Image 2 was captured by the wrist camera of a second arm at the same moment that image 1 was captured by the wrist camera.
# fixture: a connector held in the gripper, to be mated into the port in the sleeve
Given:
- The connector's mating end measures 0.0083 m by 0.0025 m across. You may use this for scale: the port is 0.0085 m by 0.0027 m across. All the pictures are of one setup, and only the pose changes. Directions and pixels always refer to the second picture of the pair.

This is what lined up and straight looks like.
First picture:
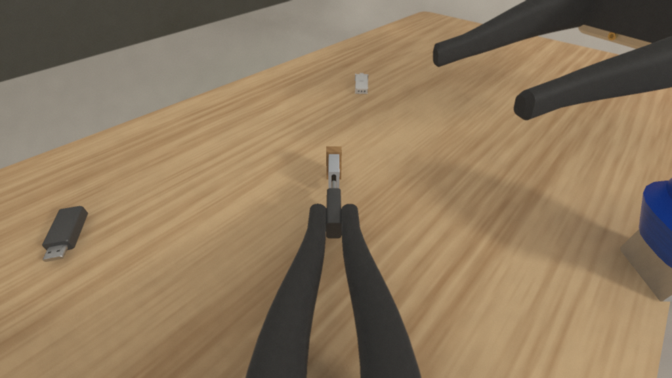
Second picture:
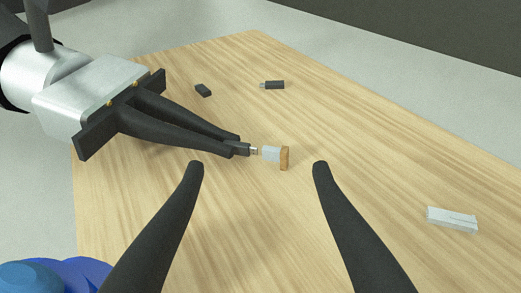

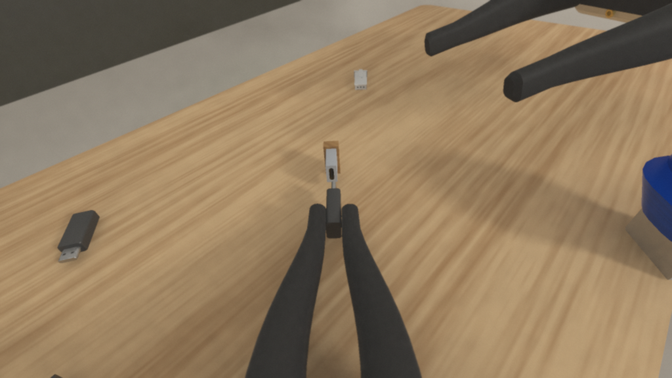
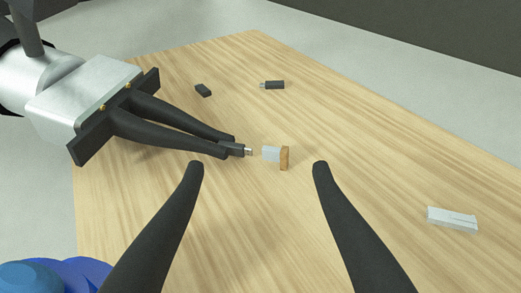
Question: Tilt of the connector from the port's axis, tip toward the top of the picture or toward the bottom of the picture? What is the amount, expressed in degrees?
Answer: 0 degrees
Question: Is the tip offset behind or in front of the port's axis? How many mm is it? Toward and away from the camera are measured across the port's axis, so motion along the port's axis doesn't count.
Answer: in front, 0.2 mm
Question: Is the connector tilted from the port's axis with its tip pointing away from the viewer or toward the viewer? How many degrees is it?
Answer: 0 degrees
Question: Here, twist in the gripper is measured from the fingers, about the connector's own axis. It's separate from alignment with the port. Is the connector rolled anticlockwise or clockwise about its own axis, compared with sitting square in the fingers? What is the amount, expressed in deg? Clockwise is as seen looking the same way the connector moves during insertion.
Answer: anticlockwise, 2 degrees
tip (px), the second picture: (252, 152)
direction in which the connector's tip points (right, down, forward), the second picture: [0.95, 0.16, -0.25]

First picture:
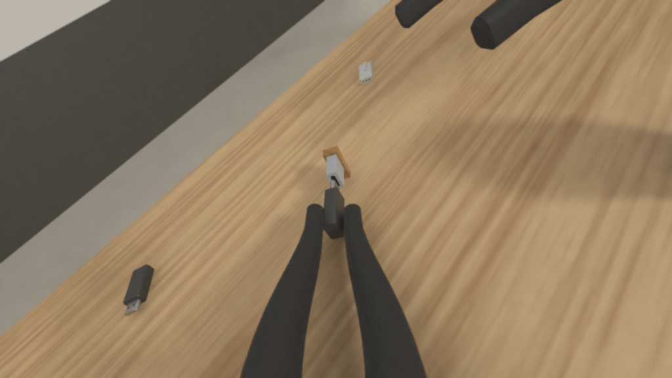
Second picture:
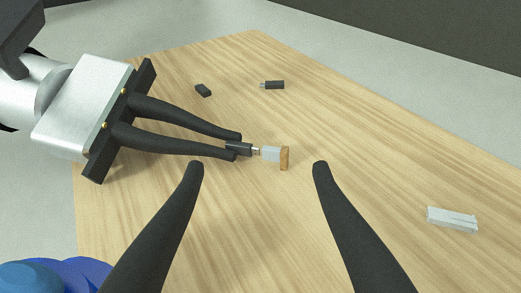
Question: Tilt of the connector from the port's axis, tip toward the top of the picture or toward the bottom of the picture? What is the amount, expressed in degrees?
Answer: 0 degrees
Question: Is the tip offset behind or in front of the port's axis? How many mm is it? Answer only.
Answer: 0.0 mm
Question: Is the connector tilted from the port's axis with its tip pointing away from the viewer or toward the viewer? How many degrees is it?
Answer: toward, 3 degrees
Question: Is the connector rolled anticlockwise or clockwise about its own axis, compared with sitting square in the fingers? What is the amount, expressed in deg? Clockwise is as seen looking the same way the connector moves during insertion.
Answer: anticlockwise, 25 degrees
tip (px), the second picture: (259, 151)
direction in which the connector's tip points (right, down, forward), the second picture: [0.94, 0.15, -0.32]
